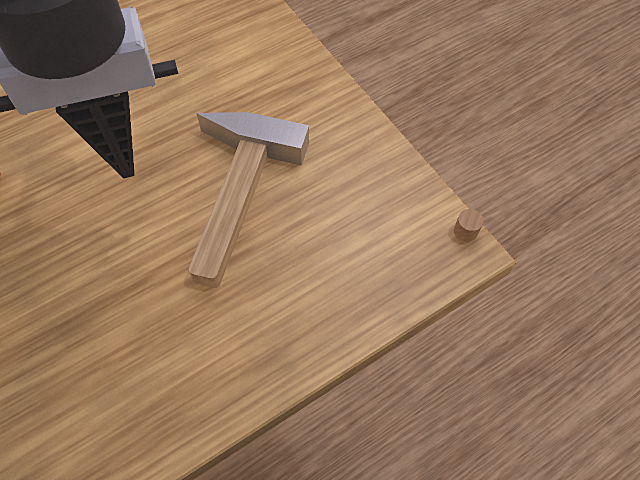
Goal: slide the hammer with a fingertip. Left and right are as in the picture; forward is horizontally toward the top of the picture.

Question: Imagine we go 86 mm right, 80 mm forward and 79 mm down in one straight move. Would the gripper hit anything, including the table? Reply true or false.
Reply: true
